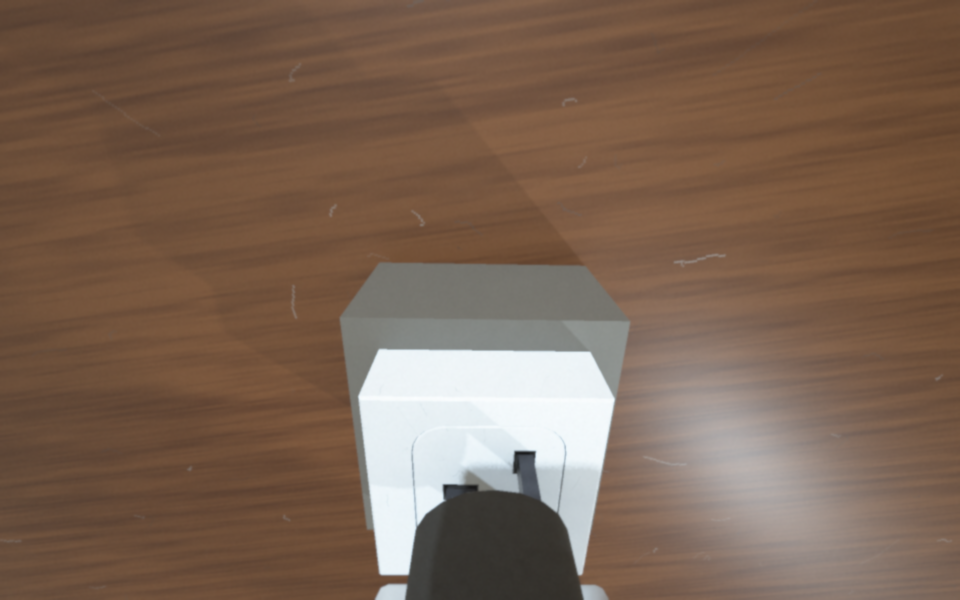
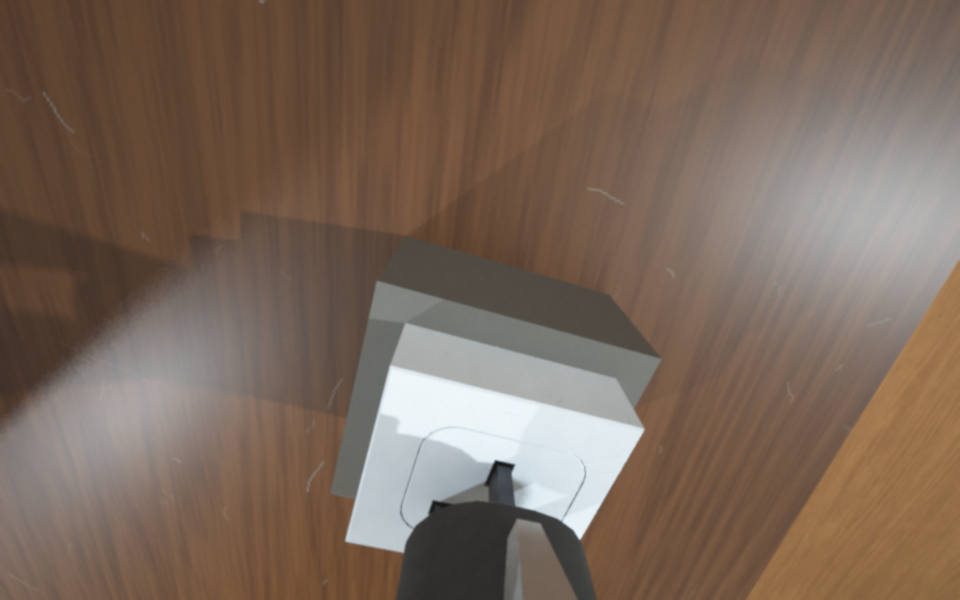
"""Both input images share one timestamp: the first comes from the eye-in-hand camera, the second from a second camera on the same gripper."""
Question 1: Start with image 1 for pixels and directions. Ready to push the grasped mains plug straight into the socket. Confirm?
Yes. It's lined up and straight, so guide it straight in.
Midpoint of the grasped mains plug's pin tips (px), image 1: x=488, y=492
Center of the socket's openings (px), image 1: x=487, y=492
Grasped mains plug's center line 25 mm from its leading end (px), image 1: x=491, y=587
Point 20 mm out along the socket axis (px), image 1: x=490, y=564
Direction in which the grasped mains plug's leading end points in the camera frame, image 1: [-0.01, -0.39, 0.92]
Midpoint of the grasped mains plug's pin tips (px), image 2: x=491, y=495
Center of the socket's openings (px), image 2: x=491, y=494
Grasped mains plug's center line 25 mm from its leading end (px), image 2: x=495, y=590
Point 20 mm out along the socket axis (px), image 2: x=494, y=566
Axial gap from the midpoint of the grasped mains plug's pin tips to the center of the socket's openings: 0.2 mm
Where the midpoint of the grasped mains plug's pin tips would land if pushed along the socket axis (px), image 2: x=491, y=494
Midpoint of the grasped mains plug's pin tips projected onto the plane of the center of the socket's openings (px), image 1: x=488, y=492
